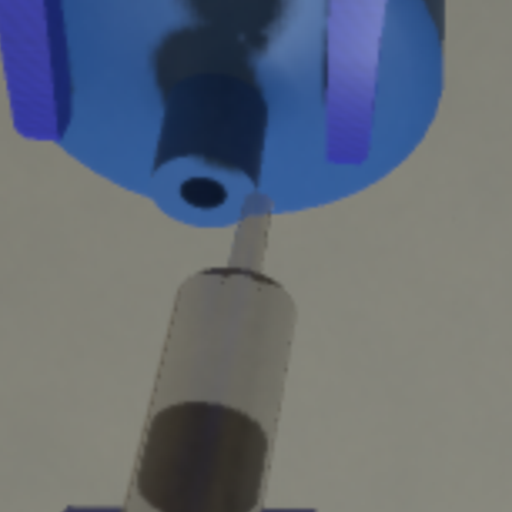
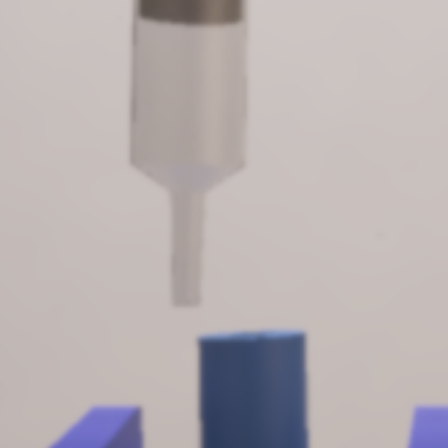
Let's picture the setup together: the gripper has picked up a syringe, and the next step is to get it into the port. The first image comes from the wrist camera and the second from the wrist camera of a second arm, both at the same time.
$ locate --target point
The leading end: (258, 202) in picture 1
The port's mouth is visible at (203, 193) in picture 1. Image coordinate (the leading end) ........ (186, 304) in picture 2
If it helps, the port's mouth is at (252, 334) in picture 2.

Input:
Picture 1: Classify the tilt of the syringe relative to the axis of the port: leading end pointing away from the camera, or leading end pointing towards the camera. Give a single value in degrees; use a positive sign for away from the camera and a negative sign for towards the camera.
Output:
2
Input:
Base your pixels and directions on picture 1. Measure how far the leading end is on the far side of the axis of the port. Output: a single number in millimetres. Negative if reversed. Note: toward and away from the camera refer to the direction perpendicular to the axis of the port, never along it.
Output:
-4.0
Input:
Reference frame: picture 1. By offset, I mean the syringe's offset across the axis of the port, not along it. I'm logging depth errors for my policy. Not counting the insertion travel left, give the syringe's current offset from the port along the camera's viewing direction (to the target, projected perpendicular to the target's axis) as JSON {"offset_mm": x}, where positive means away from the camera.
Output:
{"offset_mm": -4.0}
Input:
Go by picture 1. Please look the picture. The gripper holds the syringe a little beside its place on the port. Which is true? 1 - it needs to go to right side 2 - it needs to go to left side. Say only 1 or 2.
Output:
2
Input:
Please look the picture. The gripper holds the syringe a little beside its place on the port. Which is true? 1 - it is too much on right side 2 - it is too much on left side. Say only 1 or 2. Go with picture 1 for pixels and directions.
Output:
1
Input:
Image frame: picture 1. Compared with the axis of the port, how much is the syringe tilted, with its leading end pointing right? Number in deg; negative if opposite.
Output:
3
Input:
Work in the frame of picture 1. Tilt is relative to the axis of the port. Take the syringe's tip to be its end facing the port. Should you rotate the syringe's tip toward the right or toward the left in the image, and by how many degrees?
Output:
Toward the left, 3°
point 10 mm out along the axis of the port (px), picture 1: (192, 259)
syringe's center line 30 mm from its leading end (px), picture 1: (212, 419)
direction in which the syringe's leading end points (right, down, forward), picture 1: [0.04, -0.72, 0.70]
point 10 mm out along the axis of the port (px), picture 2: (250, 246)
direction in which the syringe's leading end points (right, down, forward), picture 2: [-0.01, 1.00, -0.02]
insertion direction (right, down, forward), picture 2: [0.03, 1.00, -0.07]
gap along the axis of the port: 3.7 mm
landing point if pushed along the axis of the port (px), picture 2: (186, 338)
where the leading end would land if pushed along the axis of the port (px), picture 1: (261, 178)
